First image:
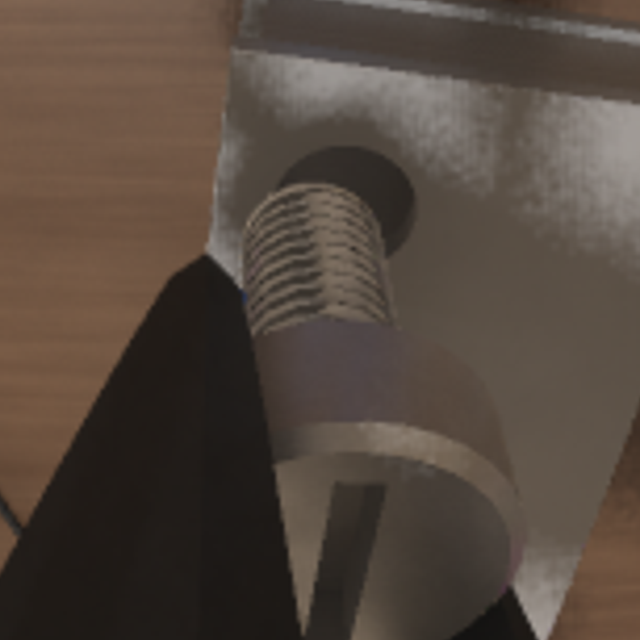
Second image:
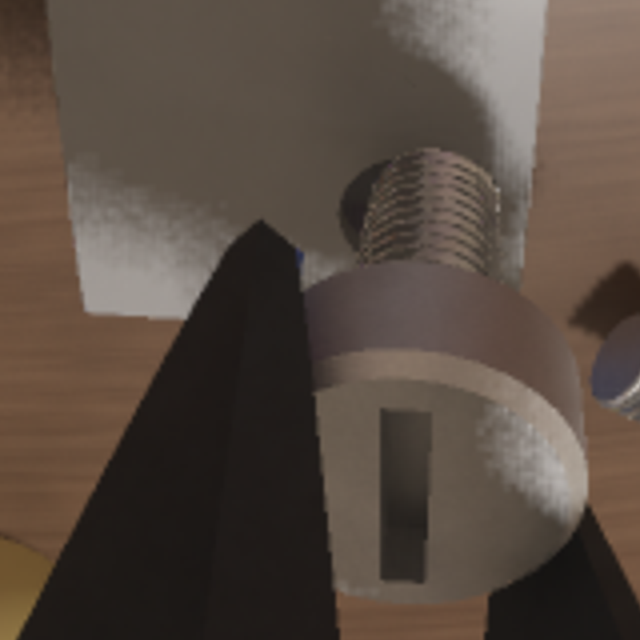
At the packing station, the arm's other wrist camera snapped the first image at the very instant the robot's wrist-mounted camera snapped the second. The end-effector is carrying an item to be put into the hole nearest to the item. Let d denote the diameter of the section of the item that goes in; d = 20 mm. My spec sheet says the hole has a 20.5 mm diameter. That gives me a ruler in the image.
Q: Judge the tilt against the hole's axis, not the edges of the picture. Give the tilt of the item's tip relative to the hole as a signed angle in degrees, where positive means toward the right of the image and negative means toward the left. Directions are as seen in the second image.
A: +4°

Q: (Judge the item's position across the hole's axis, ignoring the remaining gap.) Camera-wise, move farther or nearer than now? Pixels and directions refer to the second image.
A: Farther

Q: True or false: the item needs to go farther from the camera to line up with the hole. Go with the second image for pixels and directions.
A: True

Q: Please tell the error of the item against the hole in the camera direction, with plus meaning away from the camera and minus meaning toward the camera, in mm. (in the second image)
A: -3.6 mm

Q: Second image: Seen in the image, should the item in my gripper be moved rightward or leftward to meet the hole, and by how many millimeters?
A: Leftward, 4.4 mm

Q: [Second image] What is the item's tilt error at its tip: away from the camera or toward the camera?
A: The tip is off by 2° away from the camera.
